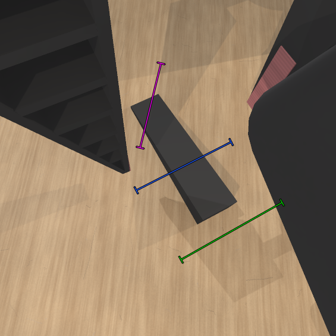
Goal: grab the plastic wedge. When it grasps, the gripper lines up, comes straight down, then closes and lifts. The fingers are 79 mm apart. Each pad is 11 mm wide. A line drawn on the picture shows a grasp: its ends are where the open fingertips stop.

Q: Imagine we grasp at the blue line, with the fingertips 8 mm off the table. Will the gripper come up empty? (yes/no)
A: no
